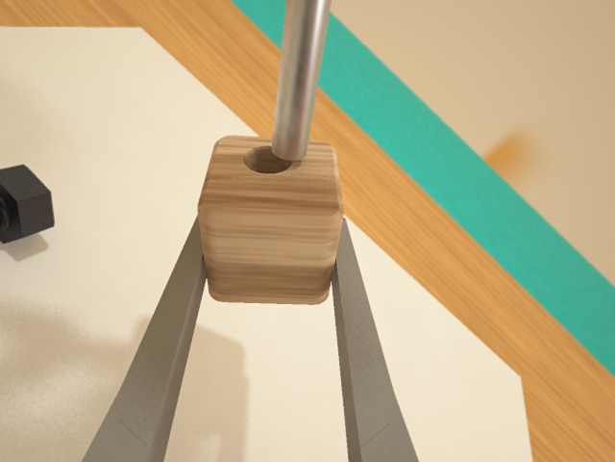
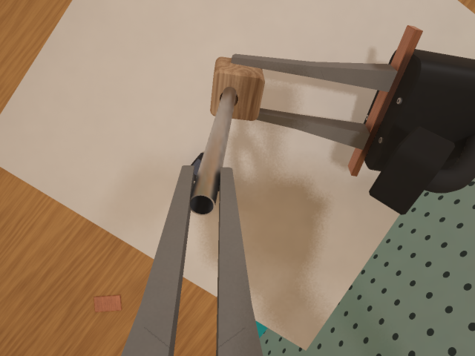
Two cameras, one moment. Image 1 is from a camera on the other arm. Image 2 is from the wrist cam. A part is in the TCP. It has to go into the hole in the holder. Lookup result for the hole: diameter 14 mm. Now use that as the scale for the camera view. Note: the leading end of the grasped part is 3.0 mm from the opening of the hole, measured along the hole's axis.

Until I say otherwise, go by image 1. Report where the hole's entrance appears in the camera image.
(268, 159)

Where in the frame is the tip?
(288, 151)

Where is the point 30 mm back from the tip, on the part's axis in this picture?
(303, 39)

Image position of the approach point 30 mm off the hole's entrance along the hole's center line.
(269, 53)

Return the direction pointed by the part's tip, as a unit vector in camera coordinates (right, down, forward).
[-0.15, 0.78, 0.61]

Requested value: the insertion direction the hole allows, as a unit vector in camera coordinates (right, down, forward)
[-0.09, 0.73, 0.67]

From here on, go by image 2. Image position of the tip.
(229, 93)

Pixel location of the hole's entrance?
(229, 99)

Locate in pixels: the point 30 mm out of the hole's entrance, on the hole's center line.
(228, 116)

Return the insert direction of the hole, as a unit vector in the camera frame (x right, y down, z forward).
[-0.02, -0.59, 0.81]

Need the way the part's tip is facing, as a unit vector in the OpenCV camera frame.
[0.05, -0.52, 0.85]

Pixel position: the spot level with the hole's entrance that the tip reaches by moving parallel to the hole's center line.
(229, 91)

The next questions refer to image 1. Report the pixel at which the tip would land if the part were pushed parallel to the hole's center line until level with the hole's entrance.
(288, 160)

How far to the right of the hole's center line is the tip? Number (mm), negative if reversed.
+5.8

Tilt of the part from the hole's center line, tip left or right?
Left

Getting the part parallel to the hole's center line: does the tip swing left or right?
Right

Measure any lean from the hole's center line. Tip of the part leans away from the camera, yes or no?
No

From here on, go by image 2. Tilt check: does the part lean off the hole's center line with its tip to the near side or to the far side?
Far side

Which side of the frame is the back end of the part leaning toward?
Left

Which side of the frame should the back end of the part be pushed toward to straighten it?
Right

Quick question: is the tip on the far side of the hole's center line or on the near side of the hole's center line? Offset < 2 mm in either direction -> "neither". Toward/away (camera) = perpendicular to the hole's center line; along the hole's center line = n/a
Near side
